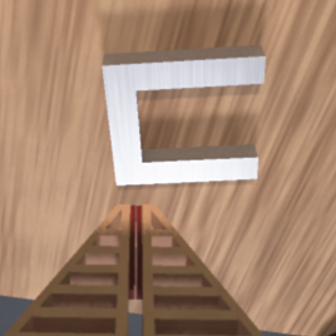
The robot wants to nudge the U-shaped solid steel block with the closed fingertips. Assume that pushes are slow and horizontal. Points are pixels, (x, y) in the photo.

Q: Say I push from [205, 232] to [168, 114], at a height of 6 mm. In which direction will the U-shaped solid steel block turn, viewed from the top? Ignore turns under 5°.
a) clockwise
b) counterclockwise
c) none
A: c
